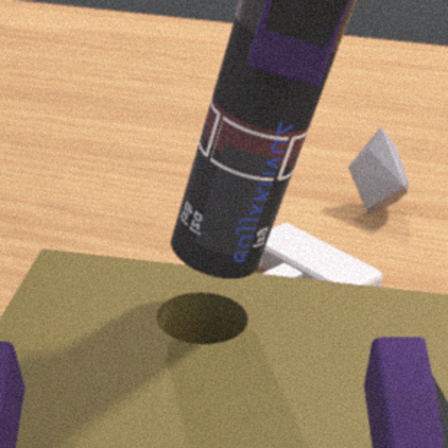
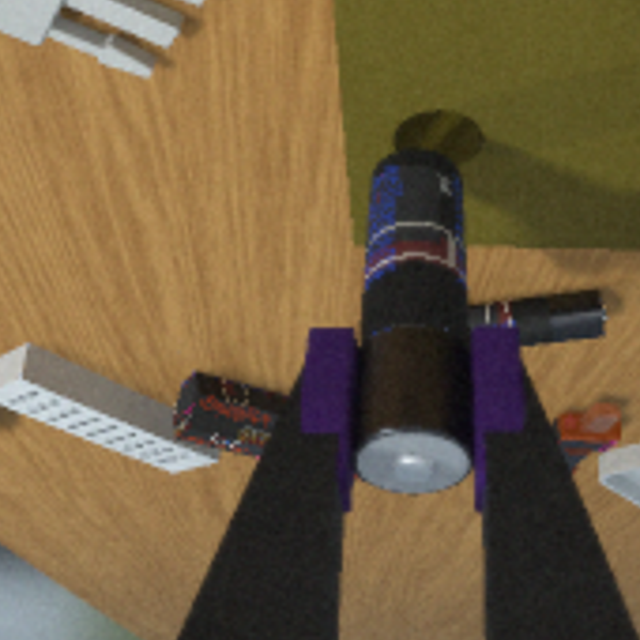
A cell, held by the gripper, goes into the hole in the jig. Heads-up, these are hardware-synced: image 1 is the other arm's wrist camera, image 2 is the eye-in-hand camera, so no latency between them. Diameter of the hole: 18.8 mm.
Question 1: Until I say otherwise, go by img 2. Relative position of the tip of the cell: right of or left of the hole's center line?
Left
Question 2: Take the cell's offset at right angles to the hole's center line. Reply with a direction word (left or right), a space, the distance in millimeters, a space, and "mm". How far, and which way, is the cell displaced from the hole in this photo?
left 4.6 mm
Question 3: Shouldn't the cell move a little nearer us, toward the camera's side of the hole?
No
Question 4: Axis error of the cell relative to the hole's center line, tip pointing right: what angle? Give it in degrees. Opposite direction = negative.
+1
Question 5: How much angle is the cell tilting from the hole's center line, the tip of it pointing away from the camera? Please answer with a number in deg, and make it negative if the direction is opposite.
+13
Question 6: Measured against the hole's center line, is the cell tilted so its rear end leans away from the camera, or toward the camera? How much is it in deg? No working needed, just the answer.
Toward, 13 deg
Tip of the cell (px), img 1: (214, 253)
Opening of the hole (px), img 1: (202, 317)
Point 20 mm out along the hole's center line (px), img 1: (205, 230)
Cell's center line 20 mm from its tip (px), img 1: (243, 164)
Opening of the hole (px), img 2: (438, 140)
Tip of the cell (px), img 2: (416, 183)
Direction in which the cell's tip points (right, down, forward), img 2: [0.03, -0.78, 0.63]
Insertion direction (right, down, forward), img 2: [0.01, -0.90, 0.43]
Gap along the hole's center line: 12.5 mm
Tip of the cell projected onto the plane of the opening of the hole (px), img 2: (416, 136)
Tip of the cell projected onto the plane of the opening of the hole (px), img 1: (211, 305)
